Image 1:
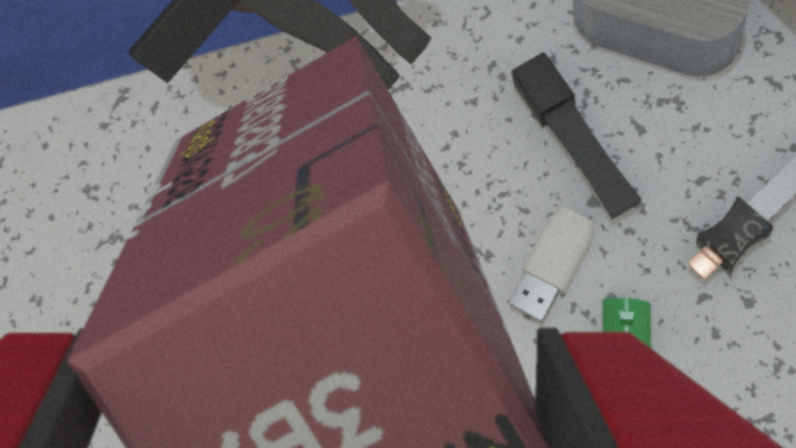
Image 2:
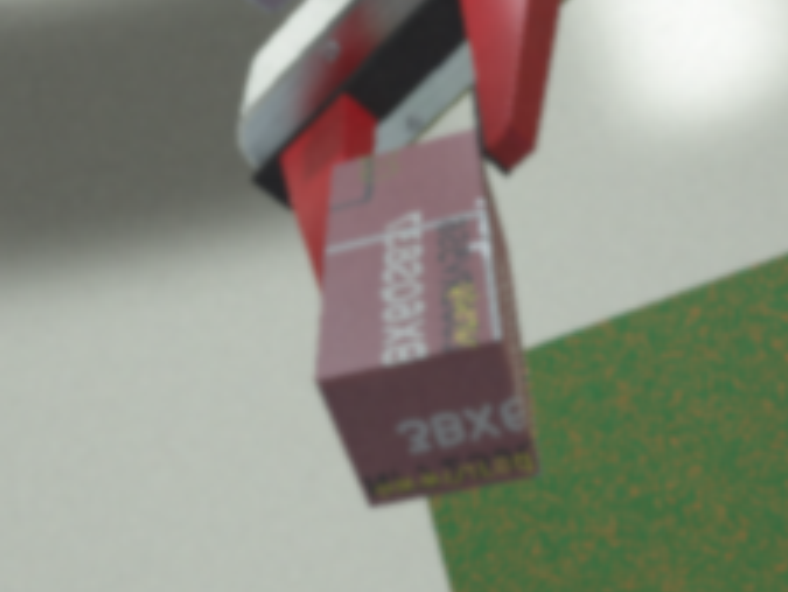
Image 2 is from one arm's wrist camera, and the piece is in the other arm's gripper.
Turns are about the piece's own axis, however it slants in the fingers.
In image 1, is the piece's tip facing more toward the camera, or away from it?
Away

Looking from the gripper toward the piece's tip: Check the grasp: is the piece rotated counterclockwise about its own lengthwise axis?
Yes
